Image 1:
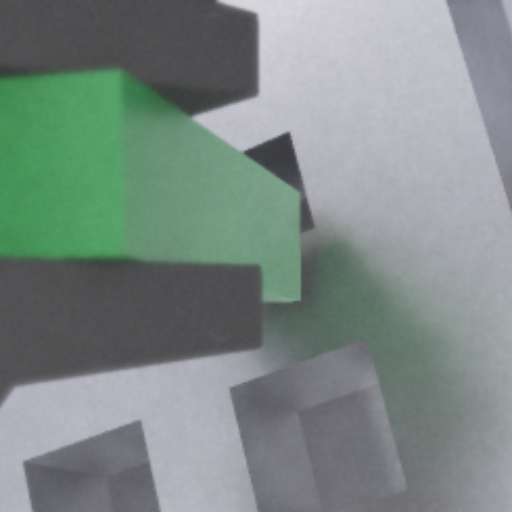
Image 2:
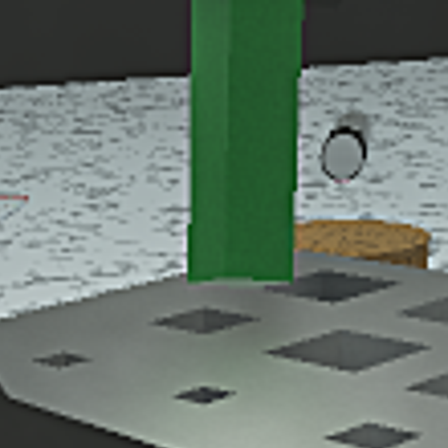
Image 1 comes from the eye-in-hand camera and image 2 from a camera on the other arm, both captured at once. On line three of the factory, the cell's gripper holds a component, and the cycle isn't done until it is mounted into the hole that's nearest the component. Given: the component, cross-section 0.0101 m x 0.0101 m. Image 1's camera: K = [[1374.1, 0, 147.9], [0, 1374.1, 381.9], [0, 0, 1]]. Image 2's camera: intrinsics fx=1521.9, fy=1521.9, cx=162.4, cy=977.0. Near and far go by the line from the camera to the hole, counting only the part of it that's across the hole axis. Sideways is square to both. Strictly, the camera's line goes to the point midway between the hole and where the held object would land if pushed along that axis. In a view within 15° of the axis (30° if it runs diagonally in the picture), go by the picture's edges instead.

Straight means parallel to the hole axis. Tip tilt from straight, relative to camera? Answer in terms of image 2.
16° toward the camera.
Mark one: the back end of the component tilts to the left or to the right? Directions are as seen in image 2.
right
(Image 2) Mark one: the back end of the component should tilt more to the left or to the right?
left
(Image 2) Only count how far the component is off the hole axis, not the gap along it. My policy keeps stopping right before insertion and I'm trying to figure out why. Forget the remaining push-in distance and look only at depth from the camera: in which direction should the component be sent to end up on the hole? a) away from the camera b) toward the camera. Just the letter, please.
b
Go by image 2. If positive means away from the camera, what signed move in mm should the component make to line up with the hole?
-3.8 mm
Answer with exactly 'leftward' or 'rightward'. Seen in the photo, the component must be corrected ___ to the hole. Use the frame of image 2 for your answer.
leftward
